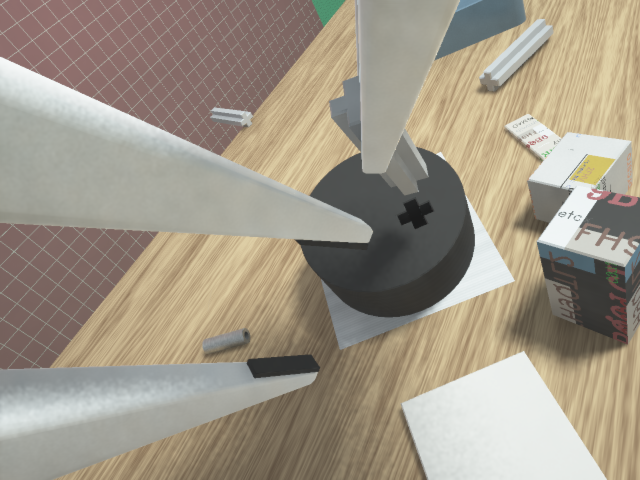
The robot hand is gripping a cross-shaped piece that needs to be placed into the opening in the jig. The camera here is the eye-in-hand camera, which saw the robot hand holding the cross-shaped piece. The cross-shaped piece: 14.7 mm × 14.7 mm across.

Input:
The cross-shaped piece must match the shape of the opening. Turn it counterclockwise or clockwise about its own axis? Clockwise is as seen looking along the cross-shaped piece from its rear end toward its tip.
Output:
counterclockwise

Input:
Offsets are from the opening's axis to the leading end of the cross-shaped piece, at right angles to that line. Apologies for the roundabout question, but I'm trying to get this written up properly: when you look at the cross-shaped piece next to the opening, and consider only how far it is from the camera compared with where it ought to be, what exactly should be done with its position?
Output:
Move it farther from the camera

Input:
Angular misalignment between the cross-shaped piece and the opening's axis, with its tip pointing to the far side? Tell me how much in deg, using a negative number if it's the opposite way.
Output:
+14

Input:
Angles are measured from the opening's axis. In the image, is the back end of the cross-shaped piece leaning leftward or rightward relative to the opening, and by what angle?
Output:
Leftward, 6°

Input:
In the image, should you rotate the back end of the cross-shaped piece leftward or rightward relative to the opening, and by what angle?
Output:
Rightward, 6°

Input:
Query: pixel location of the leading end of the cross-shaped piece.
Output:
x=408, y=176

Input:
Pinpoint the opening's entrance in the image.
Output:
x=414, y=213

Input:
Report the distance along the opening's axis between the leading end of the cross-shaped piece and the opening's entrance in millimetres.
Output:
29 mm

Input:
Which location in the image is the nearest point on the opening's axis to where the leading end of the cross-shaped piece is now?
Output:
x=397, y=174

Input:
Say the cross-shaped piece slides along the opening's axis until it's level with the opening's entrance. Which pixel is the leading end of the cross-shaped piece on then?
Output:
x=424, y=215
